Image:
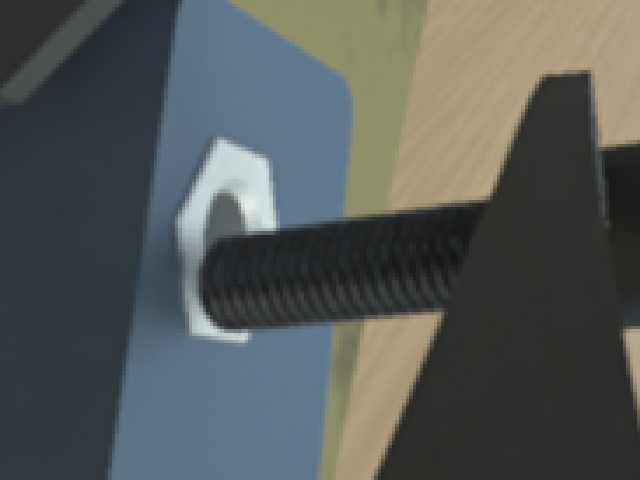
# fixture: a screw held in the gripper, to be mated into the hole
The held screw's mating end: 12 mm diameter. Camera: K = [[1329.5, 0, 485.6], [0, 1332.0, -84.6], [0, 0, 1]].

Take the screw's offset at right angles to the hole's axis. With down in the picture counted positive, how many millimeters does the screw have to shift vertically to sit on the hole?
-5.4 mm
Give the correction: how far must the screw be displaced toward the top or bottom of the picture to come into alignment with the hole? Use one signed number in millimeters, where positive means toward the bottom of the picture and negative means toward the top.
-5.4 mm
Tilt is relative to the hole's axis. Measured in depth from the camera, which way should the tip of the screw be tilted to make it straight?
Toward the camera
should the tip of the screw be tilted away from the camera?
no
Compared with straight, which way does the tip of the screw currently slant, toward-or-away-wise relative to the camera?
Away from the camera
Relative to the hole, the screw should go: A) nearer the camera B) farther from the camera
B
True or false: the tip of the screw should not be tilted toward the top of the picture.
False
